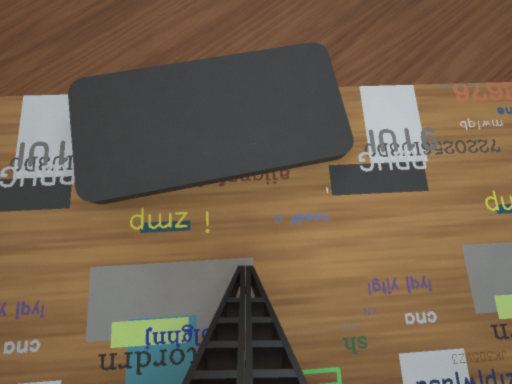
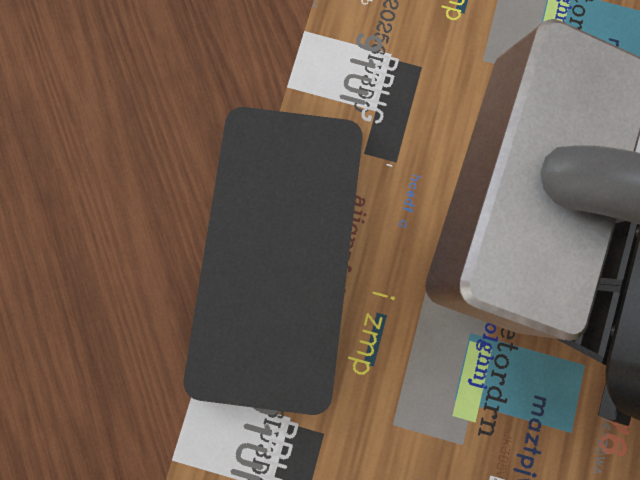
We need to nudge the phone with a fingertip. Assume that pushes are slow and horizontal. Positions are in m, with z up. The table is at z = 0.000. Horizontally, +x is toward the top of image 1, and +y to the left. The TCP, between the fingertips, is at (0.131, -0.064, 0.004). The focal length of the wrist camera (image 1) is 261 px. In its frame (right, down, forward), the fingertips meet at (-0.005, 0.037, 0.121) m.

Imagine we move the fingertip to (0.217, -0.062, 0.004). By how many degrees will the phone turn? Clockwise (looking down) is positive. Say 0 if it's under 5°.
-27

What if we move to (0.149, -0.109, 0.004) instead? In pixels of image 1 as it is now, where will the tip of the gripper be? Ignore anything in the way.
(339, 231)

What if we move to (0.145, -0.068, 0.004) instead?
(255, 240)
